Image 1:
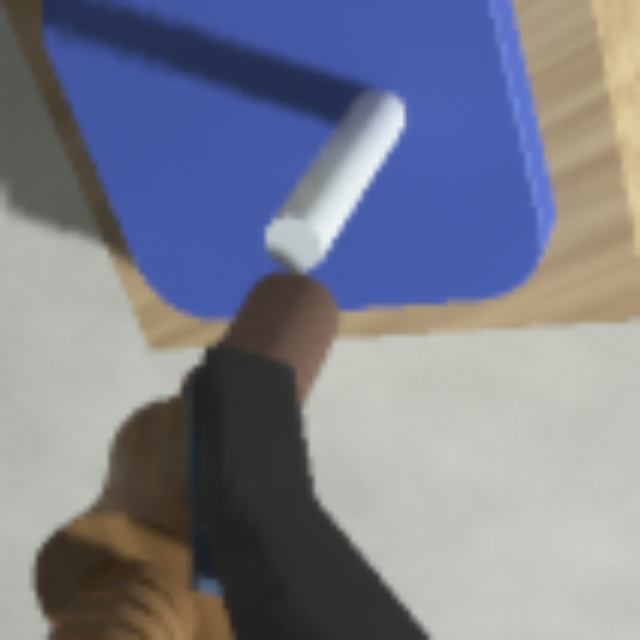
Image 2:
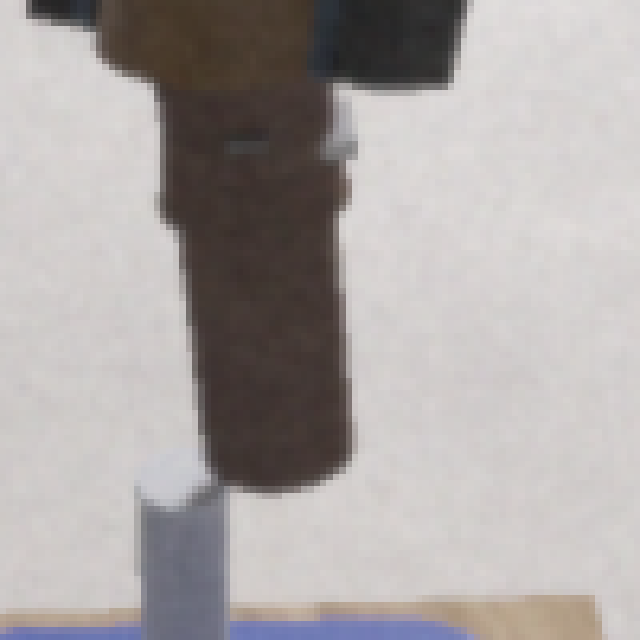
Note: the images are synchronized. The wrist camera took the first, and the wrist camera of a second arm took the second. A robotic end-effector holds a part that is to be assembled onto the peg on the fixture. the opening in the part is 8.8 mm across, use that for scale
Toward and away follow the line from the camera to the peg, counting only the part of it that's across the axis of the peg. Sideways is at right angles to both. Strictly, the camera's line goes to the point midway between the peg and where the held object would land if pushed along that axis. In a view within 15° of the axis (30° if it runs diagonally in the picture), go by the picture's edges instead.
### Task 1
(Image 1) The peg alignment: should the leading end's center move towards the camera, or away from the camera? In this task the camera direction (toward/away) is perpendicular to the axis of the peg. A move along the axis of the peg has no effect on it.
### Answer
towards
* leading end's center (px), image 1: (292, 314)
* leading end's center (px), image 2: (279, 454)
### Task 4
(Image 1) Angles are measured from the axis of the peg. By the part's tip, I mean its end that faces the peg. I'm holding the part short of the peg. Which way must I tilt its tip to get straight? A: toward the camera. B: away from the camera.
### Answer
A
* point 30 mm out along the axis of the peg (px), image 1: (203, 381)
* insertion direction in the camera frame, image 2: [0.02, 0.73, 0.68]
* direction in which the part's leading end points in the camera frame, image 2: [0.11, 0.81, 0.58]
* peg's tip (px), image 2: (182, 478)
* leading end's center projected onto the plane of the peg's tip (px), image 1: (301, 299)
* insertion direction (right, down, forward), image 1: [0.40, -0.63, 0.66]
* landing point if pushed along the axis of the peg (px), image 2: (278, 486)
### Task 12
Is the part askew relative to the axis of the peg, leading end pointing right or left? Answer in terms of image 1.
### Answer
left
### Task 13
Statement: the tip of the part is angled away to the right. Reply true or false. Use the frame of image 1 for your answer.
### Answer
false
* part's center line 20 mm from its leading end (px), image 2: (259, 246)
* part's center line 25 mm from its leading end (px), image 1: (238, 415)
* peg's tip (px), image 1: (293, 244)
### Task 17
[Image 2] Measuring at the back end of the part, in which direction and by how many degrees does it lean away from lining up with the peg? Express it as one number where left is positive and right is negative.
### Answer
+5°
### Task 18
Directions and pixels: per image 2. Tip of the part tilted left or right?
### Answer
Right
